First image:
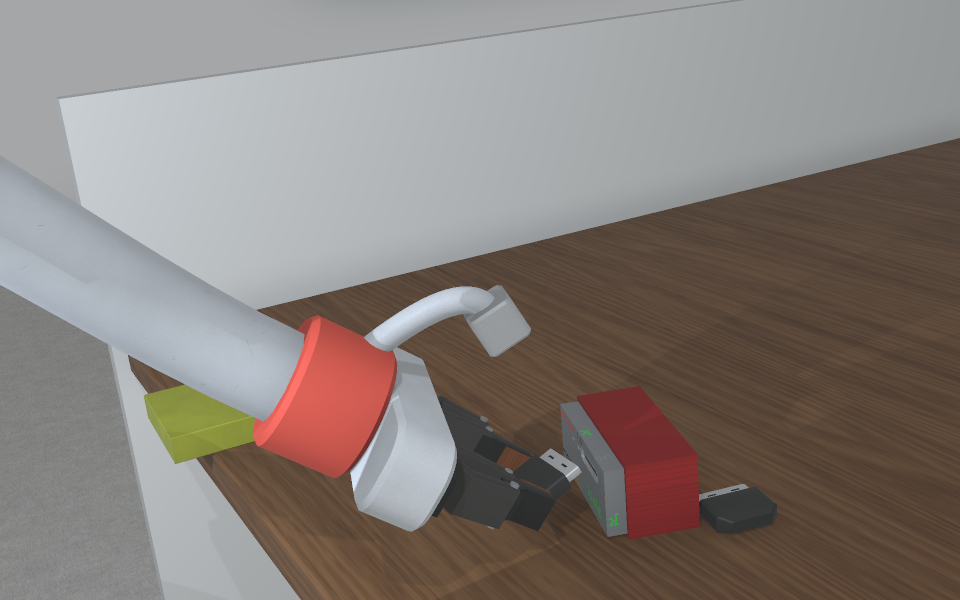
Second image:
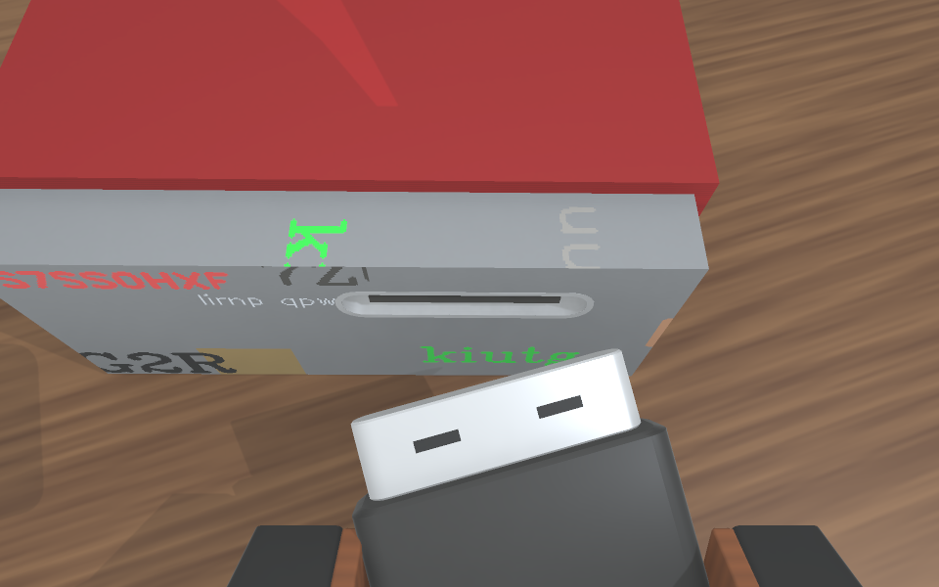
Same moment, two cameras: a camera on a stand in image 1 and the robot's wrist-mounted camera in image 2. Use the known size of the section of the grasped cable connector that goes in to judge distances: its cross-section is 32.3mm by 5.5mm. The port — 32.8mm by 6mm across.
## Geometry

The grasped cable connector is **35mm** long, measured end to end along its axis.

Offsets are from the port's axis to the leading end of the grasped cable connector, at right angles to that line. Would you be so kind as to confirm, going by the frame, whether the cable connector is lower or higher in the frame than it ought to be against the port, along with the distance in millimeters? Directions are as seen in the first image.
Higher, 4.8 mm
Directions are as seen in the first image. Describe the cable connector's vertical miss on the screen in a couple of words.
Too far up
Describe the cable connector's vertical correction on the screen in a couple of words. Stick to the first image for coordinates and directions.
Move it down
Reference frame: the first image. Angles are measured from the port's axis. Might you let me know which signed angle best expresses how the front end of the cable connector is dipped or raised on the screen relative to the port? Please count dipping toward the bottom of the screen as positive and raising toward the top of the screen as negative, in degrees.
-29°
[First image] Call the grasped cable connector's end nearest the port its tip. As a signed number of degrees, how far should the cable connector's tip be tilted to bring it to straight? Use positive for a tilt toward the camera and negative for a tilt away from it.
+3°
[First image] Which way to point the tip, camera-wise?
Toward the camera.
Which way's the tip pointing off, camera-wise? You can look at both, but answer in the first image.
Away from the camera.
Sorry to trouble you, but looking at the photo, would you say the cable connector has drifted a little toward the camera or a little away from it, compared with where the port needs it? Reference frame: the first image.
toward
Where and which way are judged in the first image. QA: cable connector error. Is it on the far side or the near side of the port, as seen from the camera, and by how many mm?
Near side, 5.4 mm
